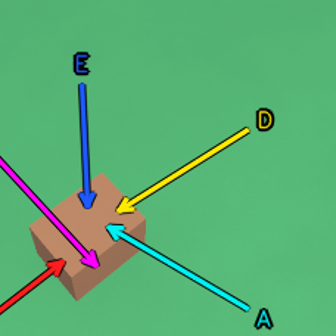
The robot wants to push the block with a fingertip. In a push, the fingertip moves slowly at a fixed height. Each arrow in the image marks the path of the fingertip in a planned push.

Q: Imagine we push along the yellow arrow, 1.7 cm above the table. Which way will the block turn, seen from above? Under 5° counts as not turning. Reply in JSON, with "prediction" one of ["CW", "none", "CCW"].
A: {"prediction": "none"}
